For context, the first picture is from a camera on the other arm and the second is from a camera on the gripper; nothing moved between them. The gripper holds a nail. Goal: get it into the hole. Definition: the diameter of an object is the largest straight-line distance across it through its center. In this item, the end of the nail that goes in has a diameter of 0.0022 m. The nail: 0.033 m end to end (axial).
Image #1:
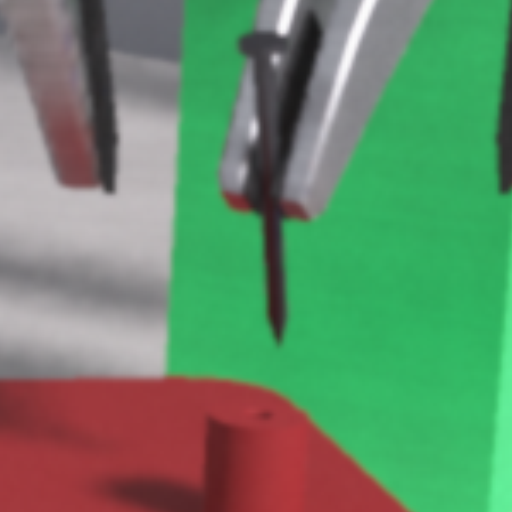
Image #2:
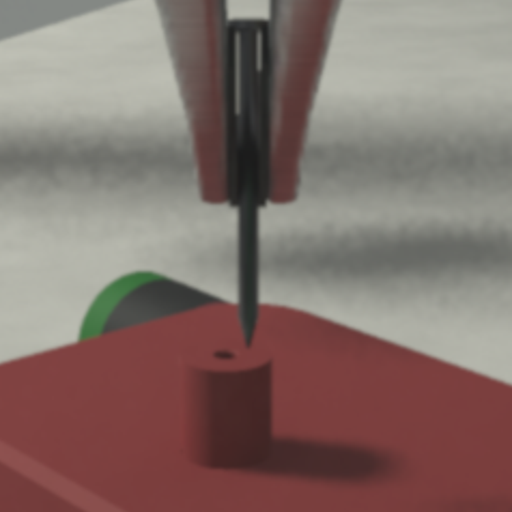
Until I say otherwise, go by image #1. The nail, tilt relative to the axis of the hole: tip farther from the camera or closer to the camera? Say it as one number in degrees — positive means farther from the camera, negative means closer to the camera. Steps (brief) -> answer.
If it were straight, the nail would be seen about 76° from end-on
It's seen about 62° from end-on
Its top leans 76 - 62 = 14° closer to the camera, so its tip points farther from the camera
So: +14
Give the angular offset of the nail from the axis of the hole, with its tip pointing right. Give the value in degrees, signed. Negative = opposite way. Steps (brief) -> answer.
Tip at (279, 346)
30 mm back along its center line: (264, 72)
If it were straight, that would be at (297, 54)
The difference has a component of 32.3 px left
At about 10.22 px/mm, that's 32.3 / 10.22 = 3.2 mm
Its top leans asin(3.2 / 30) = 6° that way, so its tip points right
So: +6
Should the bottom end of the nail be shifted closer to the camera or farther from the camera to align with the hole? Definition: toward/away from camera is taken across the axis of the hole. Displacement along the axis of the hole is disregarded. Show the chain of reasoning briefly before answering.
Image #1: tip at (279, 346), hole at (258, 413)
Image #2: tip at (248, 348), hole at (226, 354)
Let g be the gap along the axis, d the offset away from image #1's camera, and s the offset to the right in image #1
s ≈ 1.7 mm
In image #1 it looks 6.9 mm out along the axis: 0.96 g + 0.27 d = 6.9
In image #2 it looks 0.6 mm out along the axis: 0.94 g - 0.32 d - 0.13 s = 0.6
Solving: g = 4.3 mm, d = 10.2 mm
So: Closer
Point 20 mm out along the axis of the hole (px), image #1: (270, 214)
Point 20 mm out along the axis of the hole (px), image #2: (225, 177)
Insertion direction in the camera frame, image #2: [0.00, 0.96, 0.28]
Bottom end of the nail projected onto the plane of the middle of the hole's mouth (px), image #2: (248, 388)
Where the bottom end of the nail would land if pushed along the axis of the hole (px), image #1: (276, 388)
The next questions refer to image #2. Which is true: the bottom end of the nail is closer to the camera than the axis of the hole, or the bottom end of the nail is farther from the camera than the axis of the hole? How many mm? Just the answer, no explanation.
Closer, 9.8 mm
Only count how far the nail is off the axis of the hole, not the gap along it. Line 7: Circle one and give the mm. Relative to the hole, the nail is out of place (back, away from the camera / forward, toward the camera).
Forward, toward the camera, 9.8 mm
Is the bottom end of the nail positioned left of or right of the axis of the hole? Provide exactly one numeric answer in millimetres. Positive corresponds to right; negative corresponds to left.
+2.4
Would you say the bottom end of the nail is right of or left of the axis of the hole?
Right
